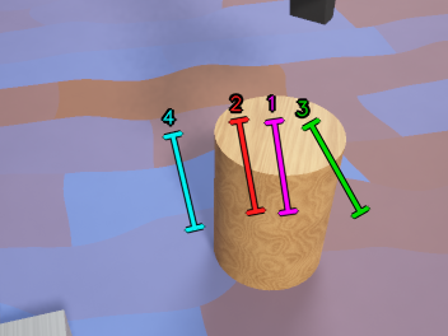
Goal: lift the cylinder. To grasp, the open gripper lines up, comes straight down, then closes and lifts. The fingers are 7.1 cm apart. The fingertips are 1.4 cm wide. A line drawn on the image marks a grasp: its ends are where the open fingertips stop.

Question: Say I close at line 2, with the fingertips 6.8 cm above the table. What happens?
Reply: It's held firmly, and lifts cleanly.
